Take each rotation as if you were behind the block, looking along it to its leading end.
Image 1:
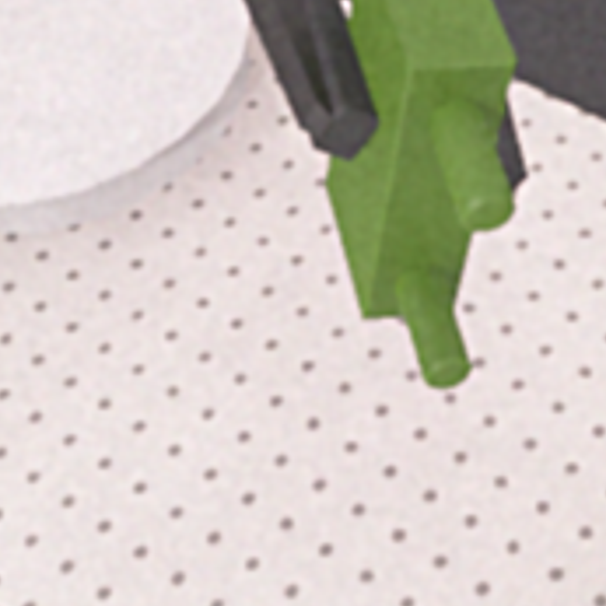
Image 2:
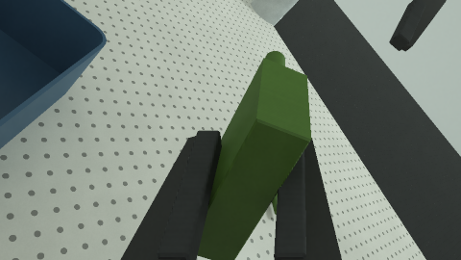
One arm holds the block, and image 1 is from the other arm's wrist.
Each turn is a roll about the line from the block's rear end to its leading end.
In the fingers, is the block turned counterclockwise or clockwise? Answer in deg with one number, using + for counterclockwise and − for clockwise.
-26.3
